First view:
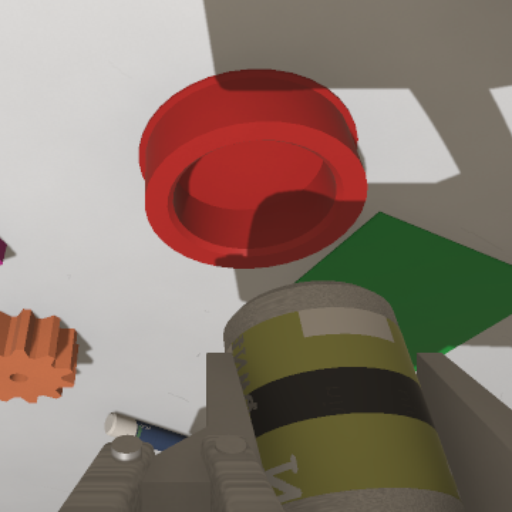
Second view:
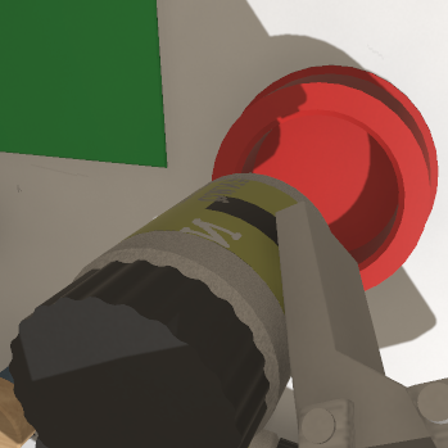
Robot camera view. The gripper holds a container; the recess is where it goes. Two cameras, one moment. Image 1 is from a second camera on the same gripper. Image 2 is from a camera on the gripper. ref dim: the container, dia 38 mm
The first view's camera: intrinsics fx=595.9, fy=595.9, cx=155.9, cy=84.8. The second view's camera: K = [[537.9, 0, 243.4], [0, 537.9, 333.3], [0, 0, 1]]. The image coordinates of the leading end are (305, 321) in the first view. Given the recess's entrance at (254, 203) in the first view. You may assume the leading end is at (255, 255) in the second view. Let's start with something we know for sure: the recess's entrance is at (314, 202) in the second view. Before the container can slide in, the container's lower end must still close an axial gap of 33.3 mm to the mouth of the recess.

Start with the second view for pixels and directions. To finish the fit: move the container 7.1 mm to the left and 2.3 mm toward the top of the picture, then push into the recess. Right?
No. That move goes the wrong way. Swing the container's rear end 2.9° to the right, pivoting on its leading end. Shift the container 7.1 mm to the right and 2.3 mm toward the top of the picture. Then guide it straight in.

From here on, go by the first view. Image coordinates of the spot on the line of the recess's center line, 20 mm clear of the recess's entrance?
(265, 267)

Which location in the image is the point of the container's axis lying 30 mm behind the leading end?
(341, 472)

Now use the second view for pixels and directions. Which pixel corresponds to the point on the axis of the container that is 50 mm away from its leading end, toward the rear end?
(150, 377)

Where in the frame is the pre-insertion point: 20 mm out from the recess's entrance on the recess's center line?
(299, 228)

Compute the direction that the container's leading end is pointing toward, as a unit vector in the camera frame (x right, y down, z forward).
[0.34, -0.49, 0.80]

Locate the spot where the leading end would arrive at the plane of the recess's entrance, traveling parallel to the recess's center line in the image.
(288, 207)

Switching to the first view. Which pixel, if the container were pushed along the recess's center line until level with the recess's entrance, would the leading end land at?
(281, 206)
